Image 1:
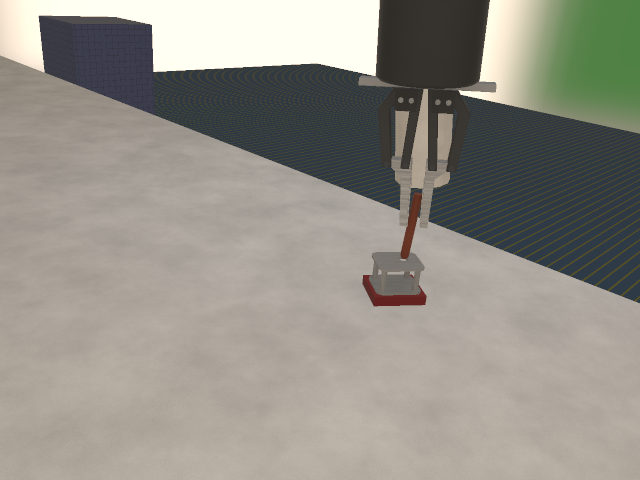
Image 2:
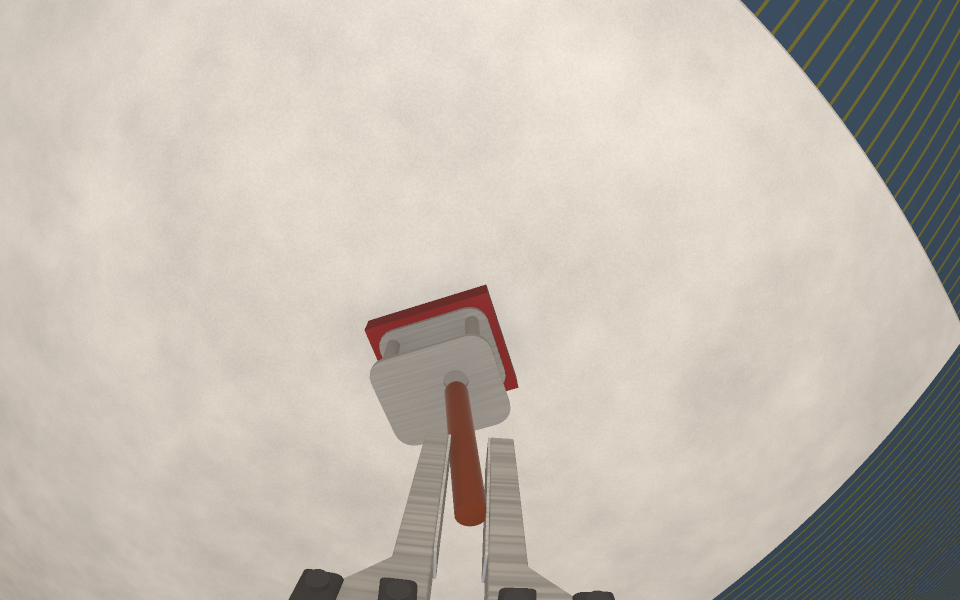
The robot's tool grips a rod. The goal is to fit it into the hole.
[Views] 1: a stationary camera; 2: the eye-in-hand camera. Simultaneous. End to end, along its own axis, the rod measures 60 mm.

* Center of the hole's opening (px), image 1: [403, 259]
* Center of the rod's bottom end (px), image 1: [403, 258]
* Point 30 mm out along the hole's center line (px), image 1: [408, 227]
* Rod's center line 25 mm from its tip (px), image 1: [409, 232]
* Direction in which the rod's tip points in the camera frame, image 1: [-0.15, 0.91, 0.39]
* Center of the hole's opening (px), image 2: [455, 381]
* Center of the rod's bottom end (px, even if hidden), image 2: [455, 387]
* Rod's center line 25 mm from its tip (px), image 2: [460, 430]
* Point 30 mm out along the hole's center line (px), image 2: [455, 435]
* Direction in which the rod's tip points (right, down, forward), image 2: [-0.10, -0.33, 0.94]
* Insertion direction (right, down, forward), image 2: [-0.03, -0.35, 0.93]
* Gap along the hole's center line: 1.1 mm
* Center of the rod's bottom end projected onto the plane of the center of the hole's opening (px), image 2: [455, 385]
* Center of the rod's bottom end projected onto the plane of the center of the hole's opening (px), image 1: [403, 259]

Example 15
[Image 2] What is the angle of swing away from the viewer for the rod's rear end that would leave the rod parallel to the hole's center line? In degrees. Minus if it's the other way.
+1

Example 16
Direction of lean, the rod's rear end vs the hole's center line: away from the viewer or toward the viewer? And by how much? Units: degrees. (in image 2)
1° toward

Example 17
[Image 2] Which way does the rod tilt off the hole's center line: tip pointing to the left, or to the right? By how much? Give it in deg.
4° left

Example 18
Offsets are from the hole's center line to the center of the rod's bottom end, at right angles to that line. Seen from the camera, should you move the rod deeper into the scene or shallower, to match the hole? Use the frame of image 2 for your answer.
Shallower

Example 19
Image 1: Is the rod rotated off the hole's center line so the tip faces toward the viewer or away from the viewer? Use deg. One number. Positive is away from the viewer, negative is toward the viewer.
-1
